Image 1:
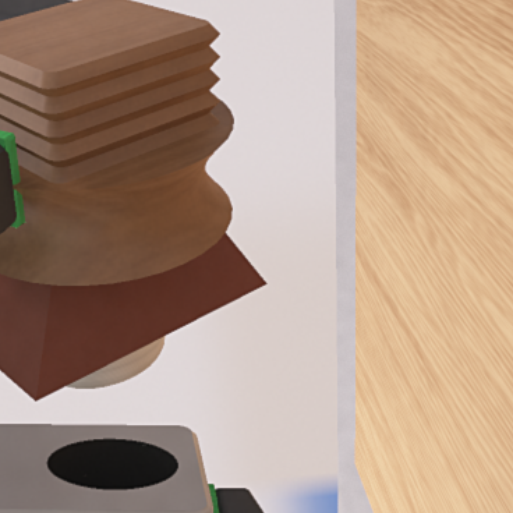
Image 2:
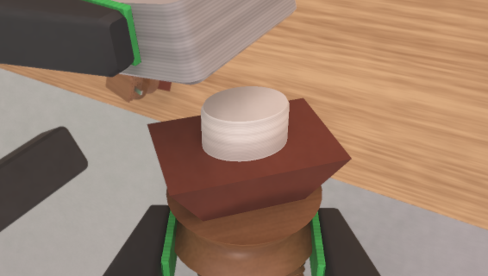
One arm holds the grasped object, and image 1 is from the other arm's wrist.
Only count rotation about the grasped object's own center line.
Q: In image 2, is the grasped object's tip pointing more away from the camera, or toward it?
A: toward

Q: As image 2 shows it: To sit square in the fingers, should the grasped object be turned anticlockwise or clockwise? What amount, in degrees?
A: clockwise, 19 deg

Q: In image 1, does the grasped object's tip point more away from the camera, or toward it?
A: away
